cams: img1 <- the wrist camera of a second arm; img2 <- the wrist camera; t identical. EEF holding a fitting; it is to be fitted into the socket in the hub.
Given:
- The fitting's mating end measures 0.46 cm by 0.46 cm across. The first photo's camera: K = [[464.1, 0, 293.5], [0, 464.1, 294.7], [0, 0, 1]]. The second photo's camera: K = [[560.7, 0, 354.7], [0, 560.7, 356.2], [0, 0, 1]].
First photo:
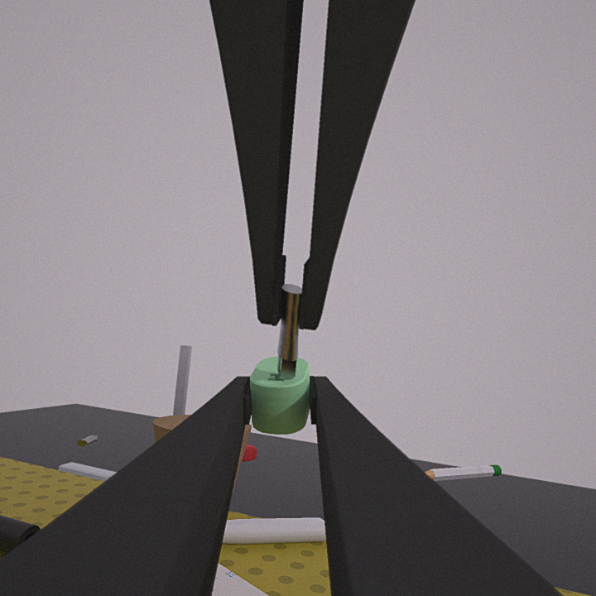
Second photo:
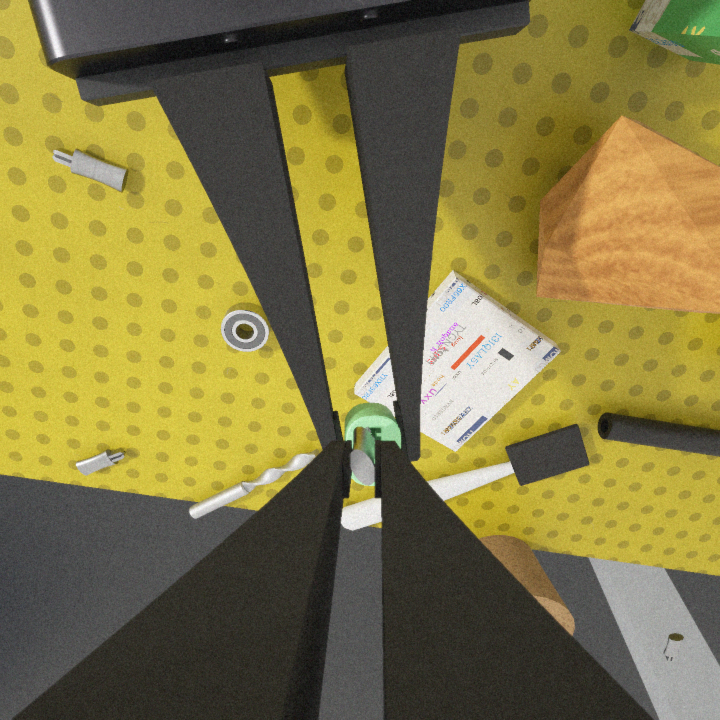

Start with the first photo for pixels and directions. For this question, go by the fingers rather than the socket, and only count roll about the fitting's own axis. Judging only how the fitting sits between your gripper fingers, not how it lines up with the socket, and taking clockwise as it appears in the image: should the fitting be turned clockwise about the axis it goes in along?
Yes

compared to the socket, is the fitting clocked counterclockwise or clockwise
counterclockwise

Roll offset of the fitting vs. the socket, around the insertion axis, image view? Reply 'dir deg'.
ccw 25

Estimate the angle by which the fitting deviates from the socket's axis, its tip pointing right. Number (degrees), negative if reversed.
-5

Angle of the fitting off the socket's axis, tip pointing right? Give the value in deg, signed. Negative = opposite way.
-5

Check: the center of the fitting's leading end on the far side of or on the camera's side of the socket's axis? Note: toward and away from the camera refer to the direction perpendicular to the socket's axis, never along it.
camera's side

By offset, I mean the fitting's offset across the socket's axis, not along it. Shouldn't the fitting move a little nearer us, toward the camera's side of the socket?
No
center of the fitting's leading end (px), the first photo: x=285, y=377
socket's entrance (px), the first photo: x=277, y=377
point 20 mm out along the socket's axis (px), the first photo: x=275, y=314
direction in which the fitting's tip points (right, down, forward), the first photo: [-0.07, 0.96, 0.27]
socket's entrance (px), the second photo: x=373, y=435
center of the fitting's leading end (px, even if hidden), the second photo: x=364, y=434
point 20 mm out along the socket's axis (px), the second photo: x=380, y=457
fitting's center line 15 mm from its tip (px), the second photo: x=363, y=450
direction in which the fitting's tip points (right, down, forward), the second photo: [0.04, -0.18, 0.98]
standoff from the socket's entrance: 0.3 mm
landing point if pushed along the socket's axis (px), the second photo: x=364, y=433
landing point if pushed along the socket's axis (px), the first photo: x=285, y=378

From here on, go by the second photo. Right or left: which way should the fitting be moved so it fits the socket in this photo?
right

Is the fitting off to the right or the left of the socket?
It's off to the left.
